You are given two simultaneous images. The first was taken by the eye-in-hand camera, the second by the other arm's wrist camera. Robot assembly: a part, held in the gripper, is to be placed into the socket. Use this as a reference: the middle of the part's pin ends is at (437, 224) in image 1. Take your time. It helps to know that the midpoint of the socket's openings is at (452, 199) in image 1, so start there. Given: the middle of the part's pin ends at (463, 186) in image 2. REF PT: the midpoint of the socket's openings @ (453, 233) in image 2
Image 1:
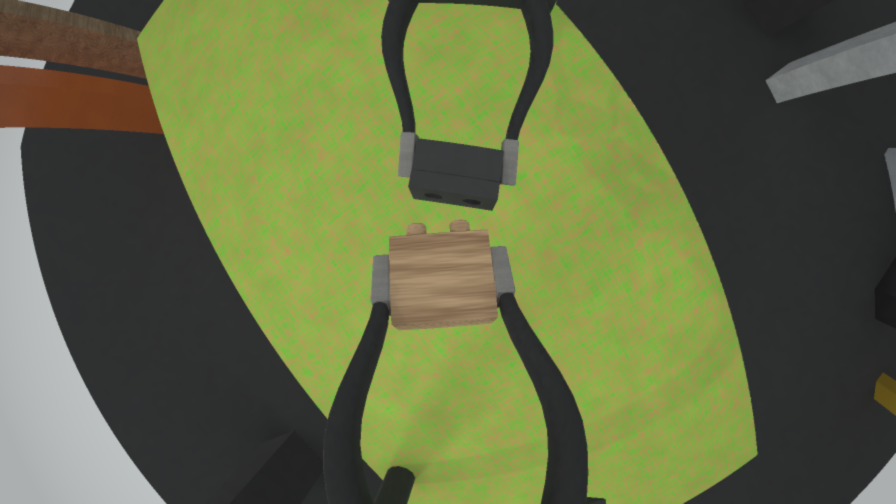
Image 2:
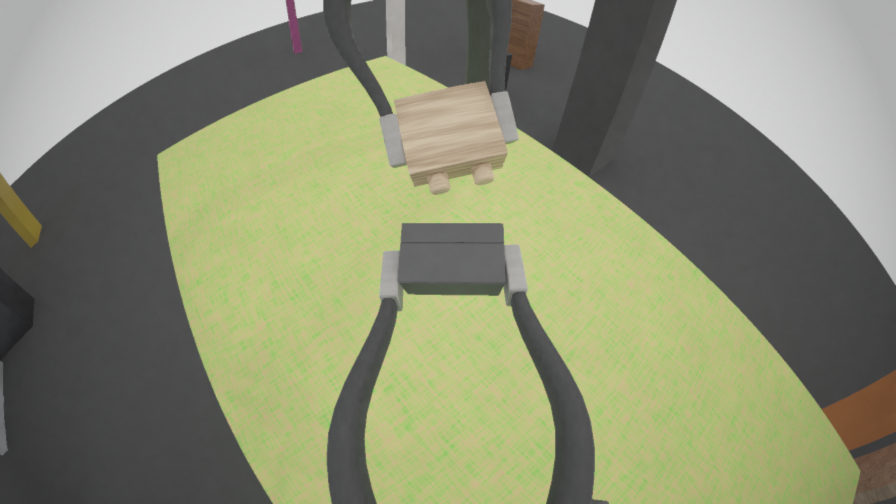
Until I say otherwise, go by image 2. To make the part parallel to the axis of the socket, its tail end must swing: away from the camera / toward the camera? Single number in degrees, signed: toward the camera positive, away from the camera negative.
-13

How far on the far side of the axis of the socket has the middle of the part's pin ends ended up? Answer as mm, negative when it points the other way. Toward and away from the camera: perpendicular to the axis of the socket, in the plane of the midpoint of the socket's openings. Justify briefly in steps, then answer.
Image 2: tip at (463, 186), socket at (453, 233)
Image 1: tip at (437, 224), socket at (452, 199)
Let g be the gap along the axis, d the offset away from image 2's camera, and s the offset to the right in image 2
s ≈ 3.9 mm
In image 2 it looks 19.5 mm out along the axis: 0.92 g - 0.38 d + 0.01 s = 19.5
In image 1 it looks 12.0 mm out along the axis: 0.97 g + 0.25 d + 0.02 s = 12.0
Solving: g = 15.7 mm, d = -13.2 mm
Answer: -13.2

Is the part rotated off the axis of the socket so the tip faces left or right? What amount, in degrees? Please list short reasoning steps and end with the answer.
Tip at (463, 186)
30 mm back along its center line: (447, 124)
If it were straight, that would be at (463, 131)
The difference has a component of 15.8 px left
At about 2.23 px/mm, that's 15.8 / 2.23 = 7.1 mm
Its tail end leans asin(7.1 / 30) = 14° that way, so its tip points right
Answer: Right, 14 degrees
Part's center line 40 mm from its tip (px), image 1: (444, 315)
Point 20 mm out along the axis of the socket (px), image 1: (446, 239)
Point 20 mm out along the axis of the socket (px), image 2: (454, 193)
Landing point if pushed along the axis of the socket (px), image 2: (462, 221)
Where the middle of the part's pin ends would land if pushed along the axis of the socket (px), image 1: (443, 190)
